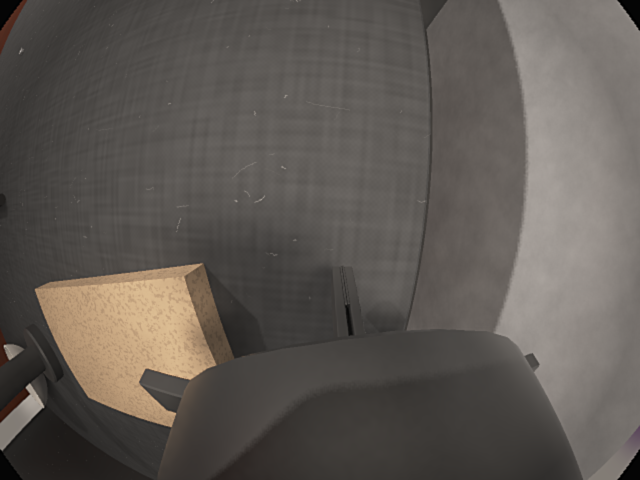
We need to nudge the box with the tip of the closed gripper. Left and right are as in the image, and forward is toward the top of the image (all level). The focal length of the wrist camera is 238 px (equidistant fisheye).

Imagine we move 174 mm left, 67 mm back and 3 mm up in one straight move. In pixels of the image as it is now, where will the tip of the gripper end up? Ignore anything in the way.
[103, 349]

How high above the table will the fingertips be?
18 mm

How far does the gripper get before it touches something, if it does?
About 69 mm
